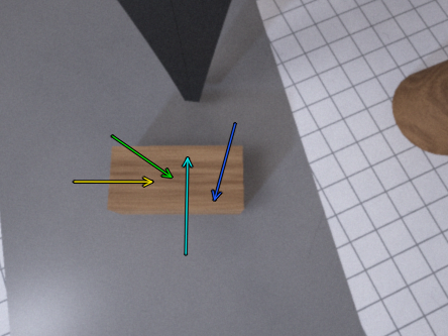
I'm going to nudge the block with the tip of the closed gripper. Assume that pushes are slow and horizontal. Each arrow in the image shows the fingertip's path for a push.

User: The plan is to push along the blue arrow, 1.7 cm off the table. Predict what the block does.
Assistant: It slides, and turns clockwise by about 40° (seen from above).
